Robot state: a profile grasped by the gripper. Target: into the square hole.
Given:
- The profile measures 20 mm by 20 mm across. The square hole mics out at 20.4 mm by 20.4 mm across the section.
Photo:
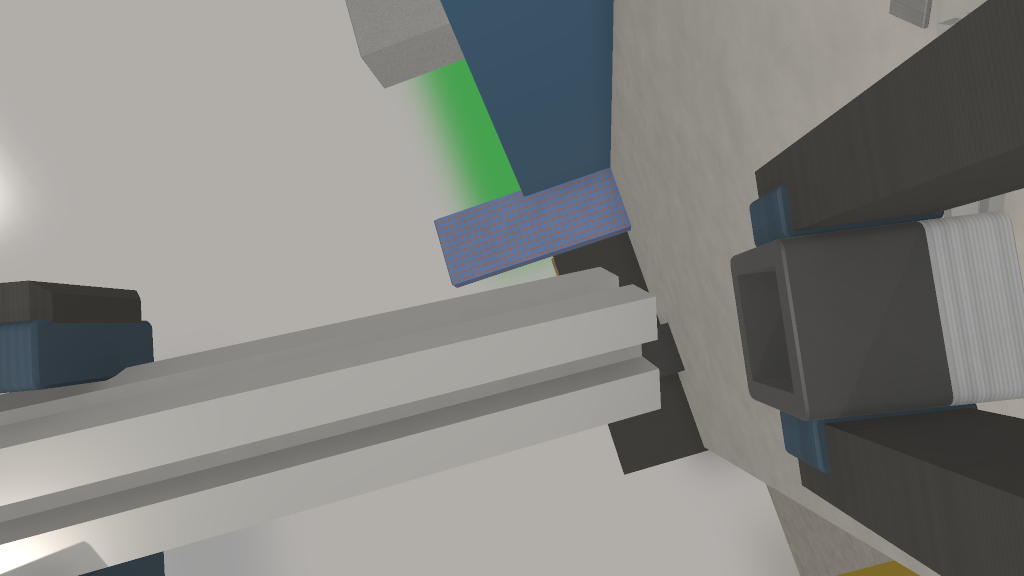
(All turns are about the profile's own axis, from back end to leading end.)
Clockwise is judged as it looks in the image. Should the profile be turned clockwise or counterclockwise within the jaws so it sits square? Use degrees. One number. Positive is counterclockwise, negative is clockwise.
20.4

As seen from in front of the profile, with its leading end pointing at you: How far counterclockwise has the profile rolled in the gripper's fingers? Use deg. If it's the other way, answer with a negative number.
20.4

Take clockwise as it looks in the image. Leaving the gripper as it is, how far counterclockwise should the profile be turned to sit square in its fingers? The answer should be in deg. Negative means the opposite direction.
20.4
